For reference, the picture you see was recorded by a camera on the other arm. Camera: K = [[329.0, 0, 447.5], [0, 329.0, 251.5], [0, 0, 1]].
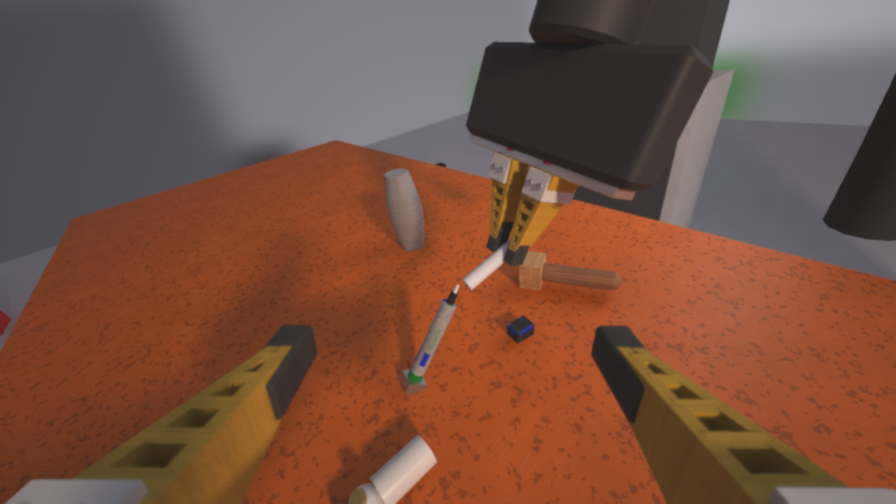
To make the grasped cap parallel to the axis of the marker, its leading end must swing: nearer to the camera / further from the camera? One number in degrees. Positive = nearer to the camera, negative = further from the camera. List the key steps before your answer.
If it were straight, the grasped cap would be seen about 70° from end-on
It's seen about 95° from end-on
Its back end leans 95 - 70 = 25° further from the camera, so its leading end points nearer to the camera
So: -25
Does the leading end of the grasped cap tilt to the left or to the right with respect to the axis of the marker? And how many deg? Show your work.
Leading end at [466, 284]
30 mm back along its center line: [497, 259]
If it were straight, that would be at [483, 249]
The difference has a component of 16.7 px to the right
At about 1.37 px/mm, that's 16.7 / 1.37 = 12.2 mm
Its back end leans asin(12.2 / 30) = 24° that way, so its leading end points to the left
So: 24° left
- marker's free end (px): [458, 285]
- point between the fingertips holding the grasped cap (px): [503, 255]
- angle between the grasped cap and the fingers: 45°
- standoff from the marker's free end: 3.3 mm
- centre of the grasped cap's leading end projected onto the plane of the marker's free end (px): [465, 288]
